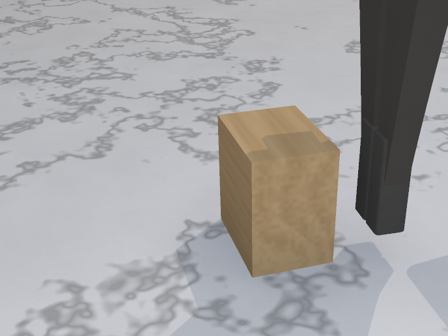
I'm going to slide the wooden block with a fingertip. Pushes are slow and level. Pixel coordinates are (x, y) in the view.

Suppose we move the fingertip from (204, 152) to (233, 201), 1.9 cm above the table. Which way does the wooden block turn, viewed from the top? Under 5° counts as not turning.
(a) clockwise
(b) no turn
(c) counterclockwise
c
